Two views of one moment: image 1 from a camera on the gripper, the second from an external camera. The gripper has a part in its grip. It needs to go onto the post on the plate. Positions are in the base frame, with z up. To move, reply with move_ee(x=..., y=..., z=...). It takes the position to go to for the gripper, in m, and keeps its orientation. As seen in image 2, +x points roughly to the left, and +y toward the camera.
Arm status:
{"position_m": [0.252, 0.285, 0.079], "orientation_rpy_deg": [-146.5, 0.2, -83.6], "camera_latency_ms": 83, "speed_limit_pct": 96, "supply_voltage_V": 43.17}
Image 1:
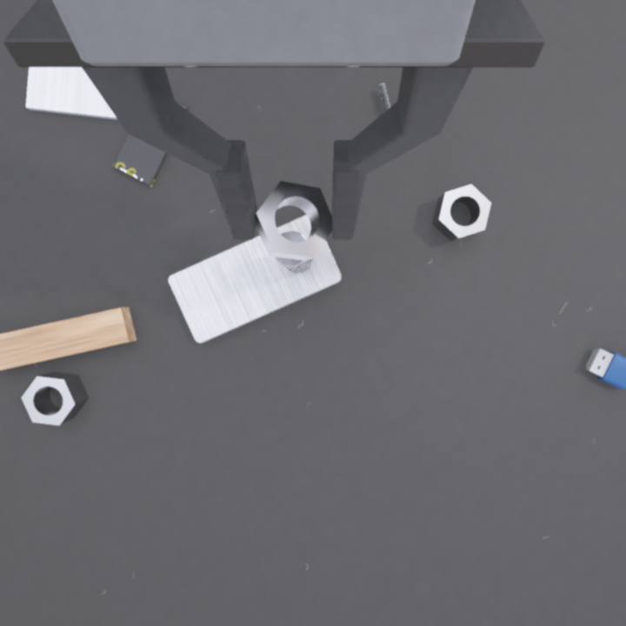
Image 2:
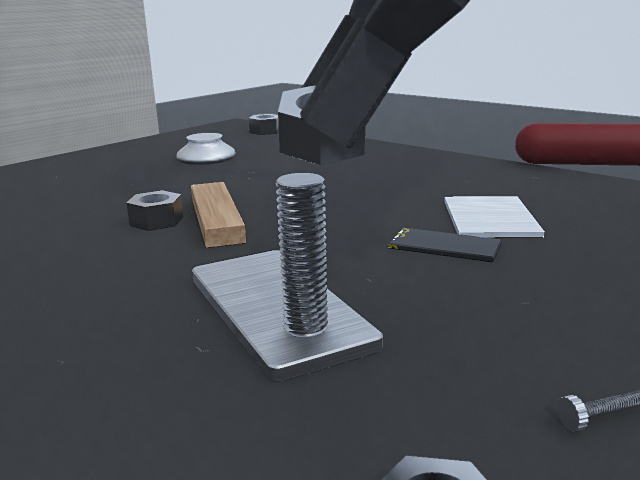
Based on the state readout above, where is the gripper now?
[0.252, 0.285, 0.079]

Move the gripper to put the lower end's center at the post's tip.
move_ee(x=0.259, y=0.285, z=0.068)

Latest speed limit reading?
96%
